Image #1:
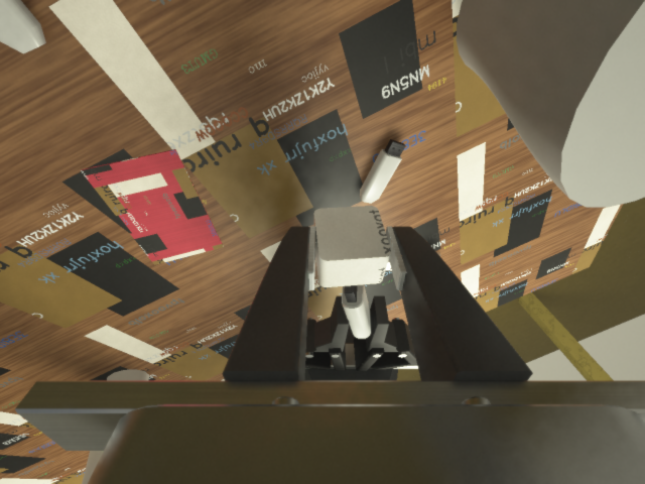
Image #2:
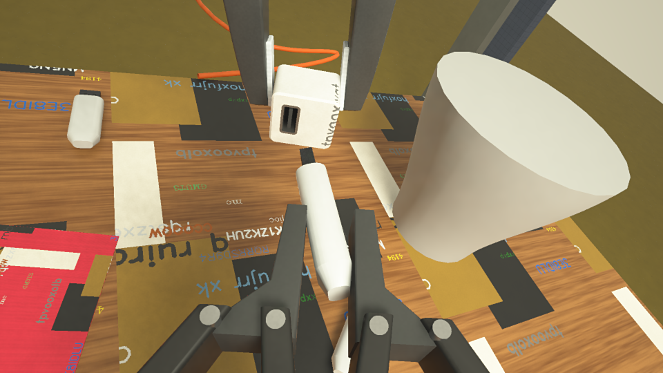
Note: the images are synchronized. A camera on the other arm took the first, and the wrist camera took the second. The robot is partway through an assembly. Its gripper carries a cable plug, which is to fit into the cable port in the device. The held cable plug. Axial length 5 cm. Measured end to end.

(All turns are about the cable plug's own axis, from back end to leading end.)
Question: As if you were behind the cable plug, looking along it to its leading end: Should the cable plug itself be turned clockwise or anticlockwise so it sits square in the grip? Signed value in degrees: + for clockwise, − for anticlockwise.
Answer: 7.3
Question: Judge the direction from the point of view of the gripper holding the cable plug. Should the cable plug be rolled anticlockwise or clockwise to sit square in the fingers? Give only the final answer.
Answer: Clockwise
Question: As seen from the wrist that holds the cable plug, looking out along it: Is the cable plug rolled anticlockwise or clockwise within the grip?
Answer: Anticlockwise
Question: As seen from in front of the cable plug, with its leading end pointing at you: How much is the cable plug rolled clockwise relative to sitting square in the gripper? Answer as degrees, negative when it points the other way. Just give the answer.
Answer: 7.3
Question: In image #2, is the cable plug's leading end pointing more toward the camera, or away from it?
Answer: Away
